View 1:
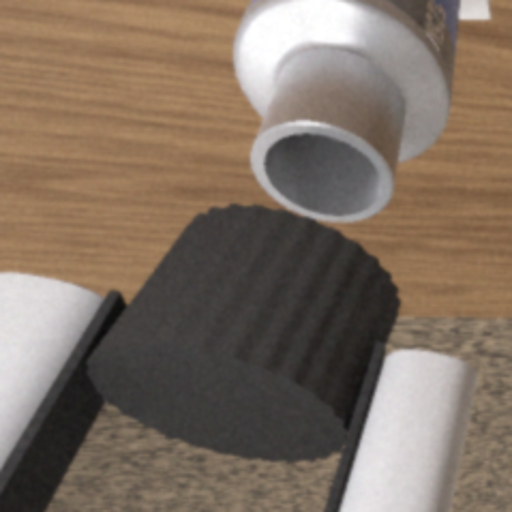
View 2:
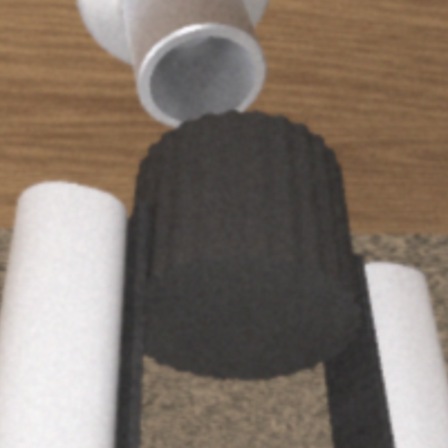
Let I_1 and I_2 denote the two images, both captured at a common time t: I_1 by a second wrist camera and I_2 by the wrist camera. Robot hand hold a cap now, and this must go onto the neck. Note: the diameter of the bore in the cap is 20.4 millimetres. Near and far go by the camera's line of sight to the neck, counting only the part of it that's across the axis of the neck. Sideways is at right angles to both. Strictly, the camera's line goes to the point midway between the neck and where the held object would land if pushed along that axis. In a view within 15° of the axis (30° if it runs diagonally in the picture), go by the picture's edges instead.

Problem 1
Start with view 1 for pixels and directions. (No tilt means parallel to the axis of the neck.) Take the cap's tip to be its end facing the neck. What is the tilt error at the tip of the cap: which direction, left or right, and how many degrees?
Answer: Right, 10.0°
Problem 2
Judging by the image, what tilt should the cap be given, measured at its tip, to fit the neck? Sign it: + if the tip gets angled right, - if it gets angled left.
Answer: -10.0°
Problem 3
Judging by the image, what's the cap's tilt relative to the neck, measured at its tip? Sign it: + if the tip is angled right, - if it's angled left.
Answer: 10.0°
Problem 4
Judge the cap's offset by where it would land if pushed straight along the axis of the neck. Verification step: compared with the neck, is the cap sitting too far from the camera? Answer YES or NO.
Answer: NO
